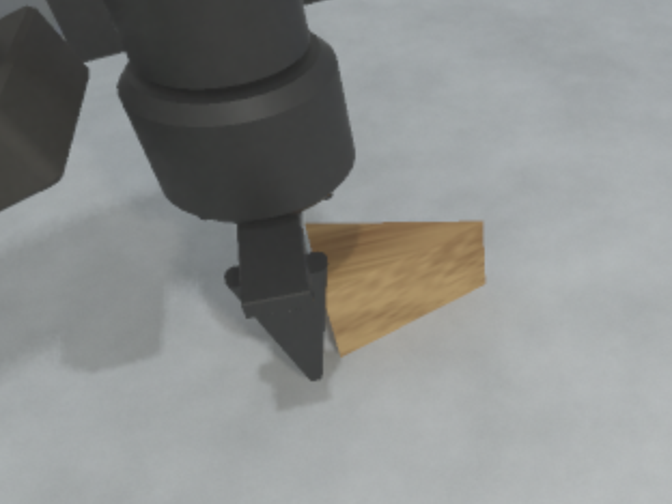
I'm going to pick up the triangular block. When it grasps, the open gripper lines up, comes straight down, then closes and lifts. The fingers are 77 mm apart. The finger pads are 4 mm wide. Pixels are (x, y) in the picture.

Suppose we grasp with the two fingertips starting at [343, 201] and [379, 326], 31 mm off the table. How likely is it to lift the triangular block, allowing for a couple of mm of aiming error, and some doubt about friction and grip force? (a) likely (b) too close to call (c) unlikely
a
